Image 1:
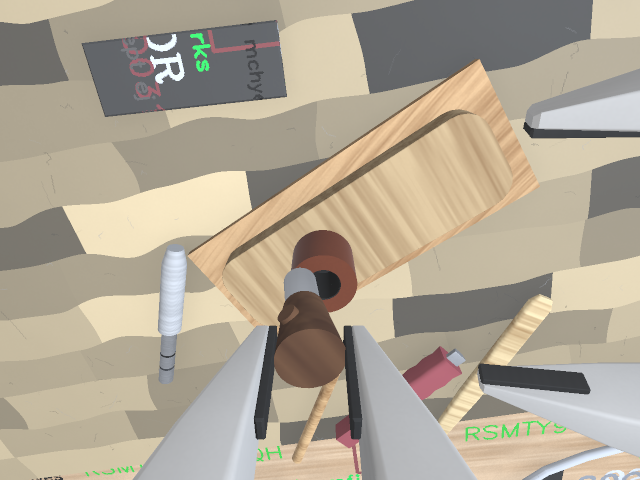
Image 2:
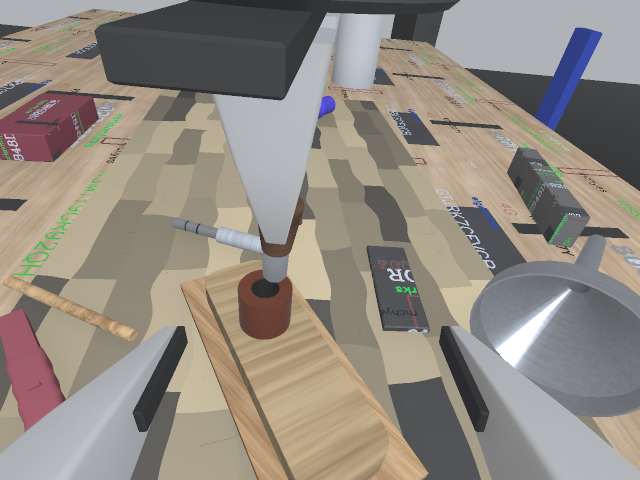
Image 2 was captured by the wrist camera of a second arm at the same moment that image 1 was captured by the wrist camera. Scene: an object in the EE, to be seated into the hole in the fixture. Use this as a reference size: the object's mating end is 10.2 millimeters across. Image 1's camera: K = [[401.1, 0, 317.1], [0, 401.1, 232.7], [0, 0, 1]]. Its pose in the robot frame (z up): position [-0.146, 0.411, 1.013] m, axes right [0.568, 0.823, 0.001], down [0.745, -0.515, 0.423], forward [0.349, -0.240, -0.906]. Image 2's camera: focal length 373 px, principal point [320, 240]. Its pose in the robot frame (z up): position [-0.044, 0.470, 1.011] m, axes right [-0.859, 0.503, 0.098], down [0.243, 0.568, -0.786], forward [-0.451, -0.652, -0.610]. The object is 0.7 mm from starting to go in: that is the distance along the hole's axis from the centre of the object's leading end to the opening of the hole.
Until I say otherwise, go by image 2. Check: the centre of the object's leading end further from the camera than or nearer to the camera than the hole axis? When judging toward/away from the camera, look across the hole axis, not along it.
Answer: further
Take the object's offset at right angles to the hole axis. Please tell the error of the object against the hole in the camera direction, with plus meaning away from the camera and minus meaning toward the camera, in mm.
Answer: +7 mm
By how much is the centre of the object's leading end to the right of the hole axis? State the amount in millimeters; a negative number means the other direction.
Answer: 4
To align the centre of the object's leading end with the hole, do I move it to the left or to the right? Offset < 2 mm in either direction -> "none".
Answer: left
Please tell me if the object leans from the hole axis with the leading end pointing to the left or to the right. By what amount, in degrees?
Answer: left, 1.5°
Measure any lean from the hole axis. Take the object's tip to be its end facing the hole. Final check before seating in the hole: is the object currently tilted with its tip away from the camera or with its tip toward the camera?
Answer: It is tilted with its tip 6.6° away from the camera.
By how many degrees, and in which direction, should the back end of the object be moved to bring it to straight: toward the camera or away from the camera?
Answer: 6.6°, away from the camera
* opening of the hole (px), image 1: [323, 285]
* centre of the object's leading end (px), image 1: [299, 280]
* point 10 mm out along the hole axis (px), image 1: [323, 303]
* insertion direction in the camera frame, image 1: [0.00, -0.42, 0.91]
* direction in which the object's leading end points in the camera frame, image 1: [-0.11, -0.38, 0.92]
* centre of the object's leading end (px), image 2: [274, 274]
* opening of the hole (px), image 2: [265, 287]
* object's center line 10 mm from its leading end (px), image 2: [275, 258]
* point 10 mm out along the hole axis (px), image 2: [265, 269]
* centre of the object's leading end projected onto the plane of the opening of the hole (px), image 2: [274, 275]
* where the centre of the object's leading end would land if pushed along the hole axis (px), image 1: [299, 279]
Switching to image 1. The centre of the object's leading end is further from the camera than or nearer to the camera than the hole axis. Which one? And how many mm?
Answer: nearer, 2 mm
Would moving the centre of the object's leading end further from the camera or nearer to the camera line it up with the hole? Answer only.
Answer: further
